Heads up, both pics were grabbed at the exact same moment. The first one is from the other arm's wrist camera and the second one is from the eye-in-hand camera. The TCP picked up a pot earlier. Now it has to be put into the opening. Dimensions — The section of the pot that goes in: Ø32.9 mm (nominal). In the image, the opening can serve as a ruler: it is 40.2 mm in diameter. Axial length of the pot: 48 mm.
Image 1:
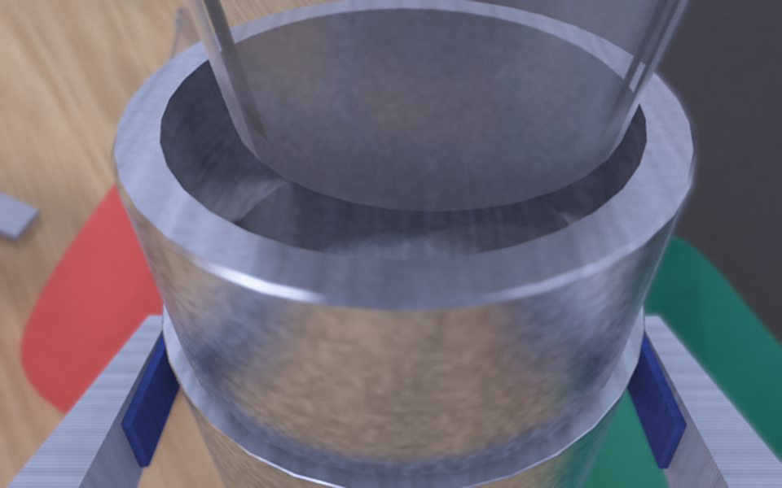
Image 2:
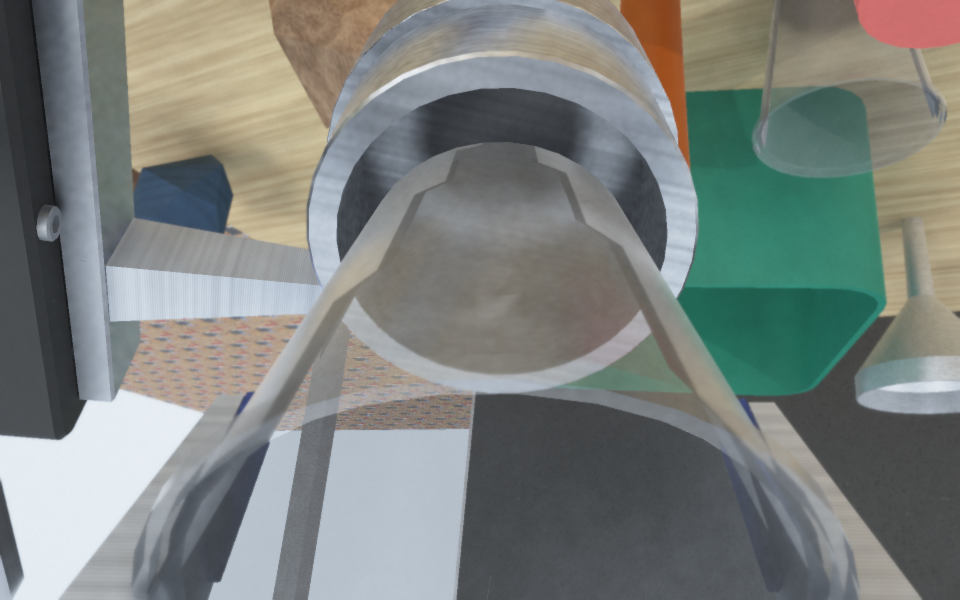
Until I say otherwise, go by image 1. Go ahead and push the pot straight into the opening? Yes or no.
Yes. It's lined up and straight, so guide it straight in.
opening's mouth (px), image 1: (402, 98)
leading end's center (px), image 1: (427, 88)
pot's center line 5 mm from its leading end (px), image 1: (429, 31)
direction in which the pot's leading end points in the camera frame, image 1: [0.01, 0.73, 0.68]
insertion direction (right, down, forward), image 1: [0.01, 0.73, 0.68]
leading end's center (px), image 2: (499, 268)
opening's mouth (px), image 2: (501, 249)
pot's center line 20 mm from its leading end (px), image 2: (496, 374)
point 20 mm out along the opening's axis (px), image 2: (500, 353)
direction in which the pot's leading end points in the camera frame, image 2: [0.02, -0.58, 0.82]
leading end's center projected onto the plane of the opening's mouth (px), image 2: (499, 265)
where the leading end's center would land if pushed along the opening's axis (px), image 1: (427, 96)
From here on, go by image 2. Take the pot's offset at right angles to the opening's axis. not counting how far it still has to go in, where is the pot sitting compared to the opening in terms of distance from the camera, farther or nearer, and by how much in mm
farther, 2.2 mm
